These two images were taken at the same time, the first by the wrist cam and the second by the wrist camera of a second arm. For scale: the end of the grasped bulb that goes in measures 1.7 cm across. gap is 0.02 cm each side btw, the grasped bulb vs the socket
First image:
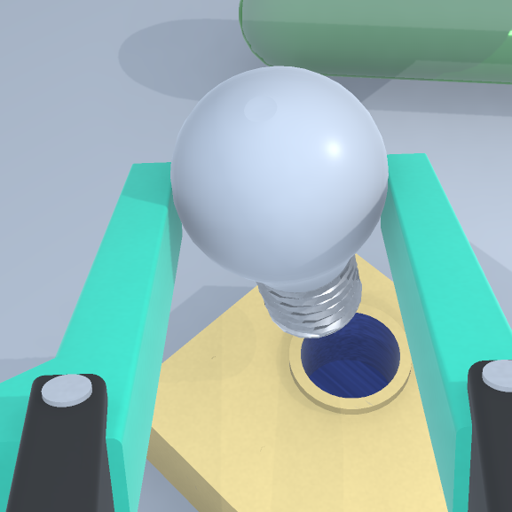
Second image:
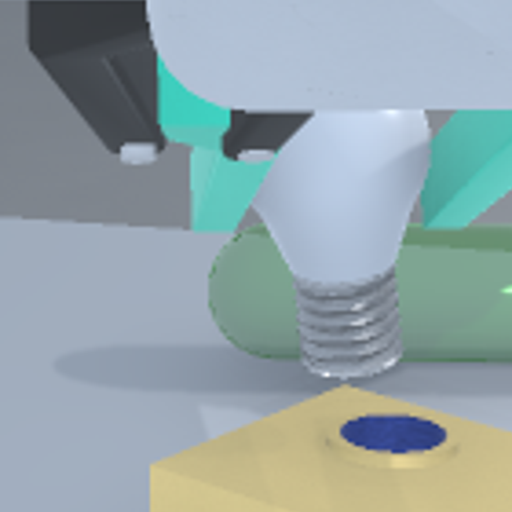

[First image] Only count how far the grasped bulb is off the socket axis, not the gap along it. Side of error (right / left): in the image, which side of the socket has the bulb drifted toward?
Left
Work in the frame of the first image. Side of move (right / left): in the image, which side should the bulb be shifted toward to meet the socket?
Right
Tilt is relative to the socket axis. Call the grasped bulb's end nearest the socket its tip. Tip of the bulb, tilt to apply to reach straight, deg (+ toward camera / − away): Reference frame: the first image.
5.6°
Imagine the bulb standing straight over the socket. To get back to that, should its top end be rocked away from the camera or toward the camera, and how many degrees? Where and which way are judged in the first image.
Away from the camera, 5.6 degrees.
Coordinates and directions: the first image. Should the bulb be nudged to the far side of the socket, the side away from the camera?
No
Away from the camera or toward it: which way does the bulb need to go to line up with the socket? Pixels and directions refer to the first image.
toward
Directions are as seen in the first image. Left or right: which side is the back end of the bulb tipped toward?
Left
